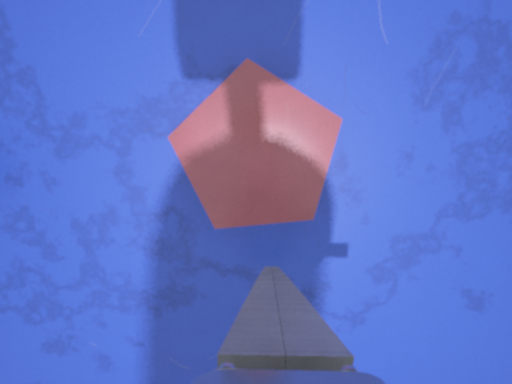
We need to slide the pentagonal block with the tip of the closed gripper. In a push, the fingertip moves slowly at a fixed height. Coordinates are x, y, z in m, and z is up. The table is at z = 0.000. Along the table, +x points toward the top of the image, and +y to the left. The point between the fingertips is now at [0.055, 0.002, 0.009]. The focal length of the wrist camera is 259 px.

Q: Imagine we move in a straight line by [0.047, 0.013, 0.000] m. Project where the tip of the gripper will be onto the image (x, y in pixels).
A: [247, 194]

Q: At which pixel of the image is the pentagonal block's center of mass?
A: [257, 155]

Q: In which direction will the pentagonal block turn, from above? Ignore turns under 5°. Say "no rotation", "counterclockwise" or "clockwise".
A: clockwise

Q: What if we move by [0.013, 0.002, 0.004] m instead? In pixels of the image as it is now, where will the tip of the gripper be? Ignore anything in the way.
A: [269, 255]

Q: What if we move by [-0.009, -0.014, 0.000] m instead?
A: [295, 285]
